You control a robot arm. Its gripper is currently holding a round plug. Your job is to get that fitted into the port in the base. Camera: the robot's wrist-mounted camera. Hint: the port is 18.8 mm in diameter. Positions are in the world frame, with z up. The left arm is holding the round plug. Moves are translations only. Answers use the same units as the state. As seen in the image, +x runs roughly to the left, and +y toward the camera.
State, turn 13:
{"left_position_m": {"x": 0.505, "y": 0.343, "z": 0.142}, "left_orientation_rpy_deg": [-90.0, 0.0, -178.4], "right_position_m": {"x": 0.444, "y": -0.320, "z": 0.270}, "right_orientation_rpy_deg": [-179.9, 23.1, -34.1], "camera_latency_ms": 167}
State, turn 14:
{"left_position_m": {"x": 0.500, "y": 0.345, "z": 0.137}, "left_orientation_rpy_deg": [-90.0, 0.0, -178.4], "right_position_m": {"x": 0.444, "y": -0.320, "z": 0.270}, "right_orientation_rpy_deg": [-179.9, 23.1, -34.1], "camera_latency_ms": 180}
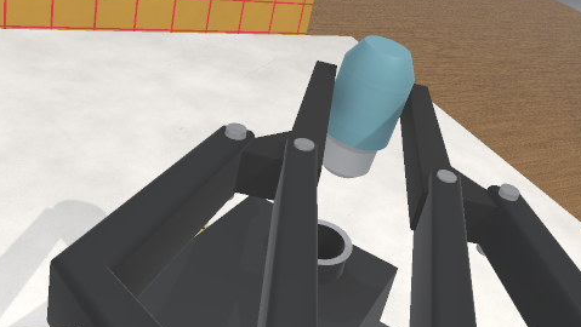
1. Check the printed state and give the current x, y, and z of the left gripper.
{"x": 0.500, "y": 0.345, "z": 0.137}
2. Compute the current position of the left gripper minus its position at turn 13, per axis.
{"x": -0.005, "y": 0.002, "z": -0.005}
